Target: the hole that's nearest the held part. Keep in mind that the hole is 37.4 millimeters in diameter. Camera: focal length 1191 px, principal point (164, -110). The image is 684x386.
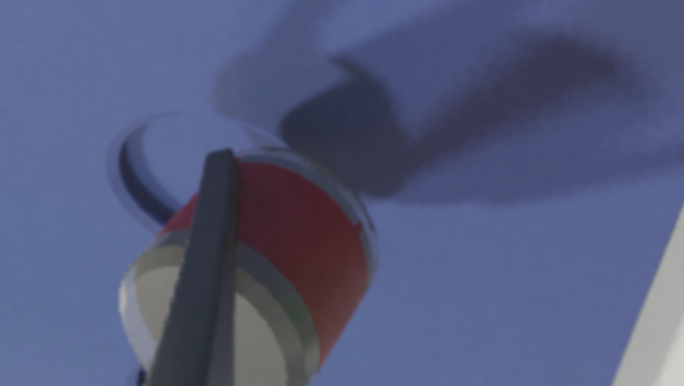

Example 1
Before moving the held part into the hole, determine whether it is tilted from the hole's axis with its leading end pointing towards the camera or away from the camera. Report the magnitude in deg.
away, 13°
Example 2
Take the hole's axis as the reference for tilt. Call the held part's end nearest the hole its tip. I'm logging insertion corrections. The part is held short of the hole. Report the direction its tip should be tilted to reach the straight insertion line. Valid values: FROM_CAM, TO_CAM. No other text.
TO_CAM
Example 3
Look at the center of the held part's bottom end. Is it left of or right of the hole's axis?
right
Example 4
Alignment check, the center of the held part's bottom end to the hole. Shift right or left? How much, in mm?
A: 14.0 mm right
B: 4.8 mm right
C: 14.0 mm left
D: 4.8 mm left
C
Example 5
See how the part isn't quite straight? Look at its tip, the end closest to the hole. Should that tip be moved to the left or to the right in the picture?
Left
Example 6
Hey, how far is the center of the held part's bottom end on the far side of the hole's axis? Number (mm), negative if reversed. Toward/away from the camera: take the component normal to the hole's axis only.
-15.0
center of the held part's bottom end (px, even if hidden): (295, 222)
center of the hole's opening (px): (216, 192)
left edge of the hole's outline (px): (116, 161)
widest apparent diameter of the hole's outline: 212 px
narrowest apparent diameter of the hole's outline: 126 px
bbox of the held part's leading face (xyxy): [224, 150, 371, 290]
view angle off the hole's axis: 54°
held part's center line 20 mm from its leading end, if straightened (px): (269, 332)
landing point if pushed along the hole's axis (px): (309, 164)
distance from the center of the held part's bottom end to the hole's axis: 20.5 mm
